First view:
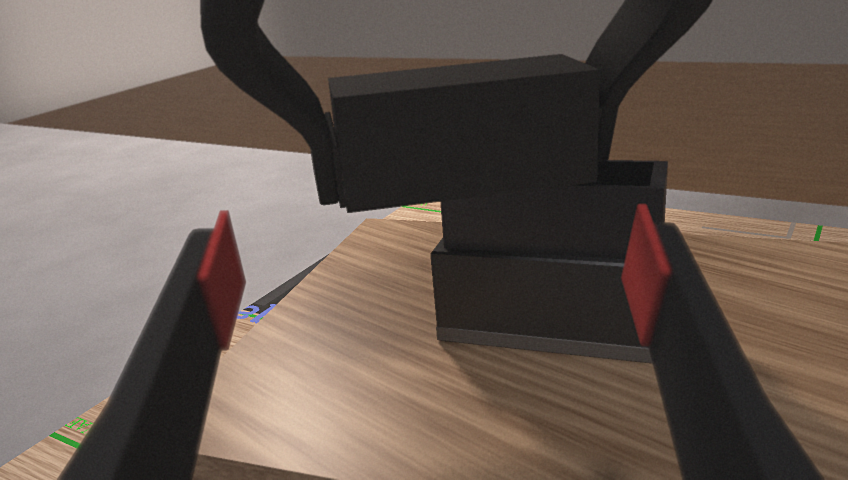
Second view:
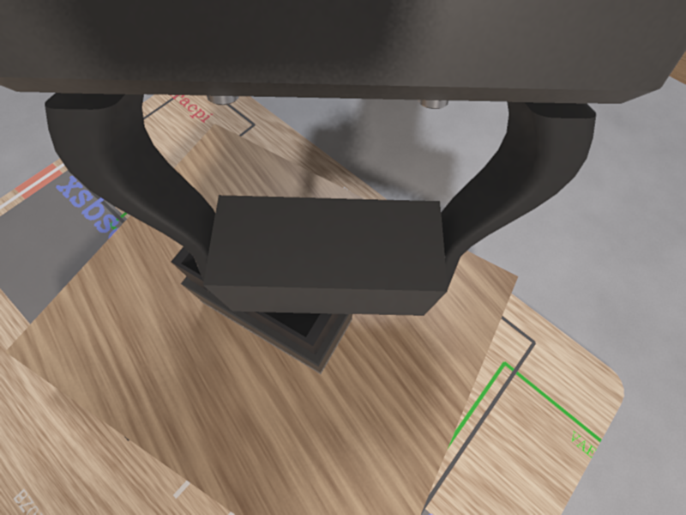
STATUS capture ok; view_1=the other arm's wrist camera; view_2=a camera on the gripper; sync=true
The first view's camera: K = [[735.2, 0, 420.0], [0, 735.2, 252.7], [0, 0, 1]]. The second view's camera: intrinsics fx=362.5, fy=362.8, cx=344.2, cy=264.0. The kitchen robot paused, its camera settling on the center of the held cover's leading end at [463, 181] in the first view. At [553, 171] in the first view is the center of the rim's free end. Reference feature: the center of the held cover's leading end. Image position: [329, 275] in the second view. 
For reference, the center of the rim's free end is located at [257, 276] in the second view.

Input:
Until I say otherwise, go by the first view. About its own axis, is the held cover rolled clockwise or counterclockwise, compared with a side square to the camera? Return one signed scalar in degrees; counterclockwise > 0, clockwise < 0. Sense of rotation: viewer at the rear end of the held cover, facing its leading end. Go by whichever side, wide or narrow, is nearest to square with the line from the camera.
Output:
11
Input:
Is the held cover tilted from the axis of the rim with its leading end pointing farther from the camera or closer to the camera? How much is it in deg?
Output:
1 degree closer
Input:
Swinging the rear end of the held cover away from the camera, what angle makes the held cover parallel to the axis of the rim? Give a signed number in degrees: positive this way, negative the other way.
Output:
-1
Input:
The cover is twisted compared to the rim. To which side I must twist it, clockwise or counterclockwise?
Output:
Clockwise
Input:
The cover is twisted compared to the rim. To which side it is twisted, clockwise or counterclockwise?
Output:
Counterclockwise
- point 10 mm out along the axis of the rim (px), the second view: [251, 265]
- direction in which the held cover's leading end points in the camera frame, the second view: [-0.02, 0.36, 0.93]
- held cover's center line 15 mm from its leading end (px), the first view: [460, 124]
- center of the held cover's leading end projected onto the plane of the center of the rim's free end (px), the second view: [329, 276]
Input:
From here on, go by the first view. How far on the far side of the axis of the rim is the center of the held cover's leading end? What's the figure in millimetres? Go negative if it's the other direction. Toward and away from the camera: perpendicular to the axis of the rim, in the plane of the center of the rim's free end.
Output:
-7.0
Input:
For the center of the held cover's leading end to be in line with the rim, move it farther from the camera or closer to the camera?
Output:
farther
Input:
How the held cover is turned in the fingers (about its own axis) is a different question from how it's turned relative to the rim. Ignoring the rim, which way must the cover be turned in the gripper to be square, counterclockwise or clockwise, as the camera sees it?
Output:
It must be turned counterclockwise in the gripper.
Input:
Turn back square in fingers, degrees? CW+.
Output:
-2°
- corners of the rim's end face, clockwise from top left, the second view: [209, 214], [346, 290], [312, 346], [170, 261]
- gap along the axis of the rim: 0.8 mm
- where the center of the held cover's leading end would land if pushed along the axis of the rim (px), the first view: [463, 184]
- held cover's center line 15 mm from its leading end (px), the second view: [328, 258]
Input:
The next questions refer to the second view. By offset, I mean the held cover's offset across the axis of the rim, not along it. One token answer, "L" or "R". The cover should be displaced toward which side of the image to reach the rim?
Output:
L
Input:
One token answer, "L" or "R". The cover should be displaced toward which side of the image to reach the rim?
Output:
L
